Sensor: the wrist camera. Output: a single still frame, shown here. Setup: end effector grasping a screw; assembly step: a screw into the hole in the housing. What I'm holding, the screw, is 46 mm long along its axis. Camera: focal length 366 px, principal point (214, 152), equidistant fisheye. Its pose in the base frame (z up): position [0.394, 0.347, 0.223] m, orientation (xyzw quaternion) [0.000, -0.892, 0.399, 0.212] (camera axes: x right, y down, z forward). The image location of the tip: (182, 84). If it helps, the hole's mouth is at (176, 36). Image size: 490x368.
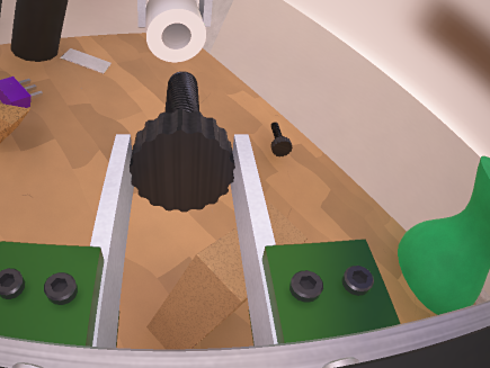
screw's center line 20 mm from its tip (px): (182, 115)
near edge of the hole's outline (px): (174, 23)
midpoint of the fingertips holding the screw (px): (182, 155)
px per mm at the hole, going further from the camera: 2.3
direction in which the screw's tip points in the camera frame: [-0.07, -0.60, 0.80]
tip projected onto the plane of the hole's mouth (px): (175, 45)
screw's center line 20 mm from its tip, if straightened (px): (189, 122)
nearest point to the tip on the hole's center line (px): (183, 73)

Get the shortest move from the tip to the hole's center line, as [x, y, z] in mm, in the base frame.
[1.0, 0.0, 3.8]

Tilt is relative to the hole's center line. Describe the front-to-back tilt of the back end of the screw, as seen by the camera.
Leaning toward the camera

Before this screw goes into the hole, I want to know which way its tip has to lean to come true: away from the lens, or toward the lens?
Toward the lens

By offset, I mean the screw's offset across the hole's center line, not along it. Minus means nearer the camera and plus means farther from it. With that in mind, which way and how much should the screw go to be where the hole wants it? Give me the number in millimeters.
-3.9 mm

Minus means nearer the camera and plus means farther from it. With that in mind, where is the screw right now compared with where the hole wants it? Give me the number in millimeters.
+3.9 mm

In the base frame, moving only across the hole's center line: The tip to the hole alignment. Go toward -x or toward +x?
+x

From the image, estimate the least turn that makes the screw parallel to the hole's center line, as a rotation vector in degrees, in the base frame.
[-5, 0, 8]

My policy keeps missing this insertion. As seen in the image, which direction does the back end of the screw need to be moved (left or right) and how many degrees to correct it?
Right, 5 degrees

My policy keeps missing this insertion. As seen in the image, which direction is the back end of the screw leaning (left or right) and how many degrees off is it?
Left, 5 degrees
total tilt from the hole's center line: 9°
